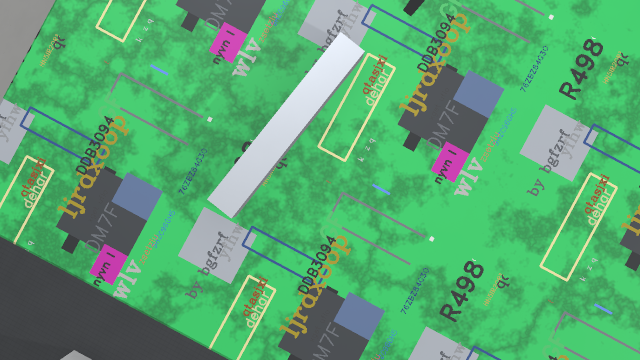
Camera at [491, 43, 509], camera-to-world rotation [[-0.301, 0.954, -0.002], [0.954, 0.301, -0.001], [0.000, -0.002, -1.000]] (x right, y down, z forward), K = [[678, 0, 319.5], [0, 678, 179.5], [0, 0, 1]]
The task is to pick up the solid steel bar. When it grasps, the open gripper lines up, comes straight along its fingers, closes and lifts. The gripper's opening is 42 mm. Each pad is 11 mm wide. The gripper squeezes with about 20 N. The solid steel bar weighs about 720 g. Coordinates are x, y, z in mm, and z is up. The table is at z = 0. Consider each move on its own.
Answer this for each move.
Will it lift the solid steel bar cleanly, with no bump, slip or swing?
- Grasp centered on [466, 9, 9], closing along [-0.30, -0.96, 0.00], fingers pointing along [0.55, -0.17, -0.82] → Yes
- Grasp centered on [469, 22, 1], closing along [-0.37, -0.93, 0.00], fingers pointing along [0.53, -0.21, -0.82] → No
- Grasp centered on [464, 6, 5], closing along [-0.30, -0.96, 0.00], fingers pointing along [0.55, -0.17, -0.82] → Yes
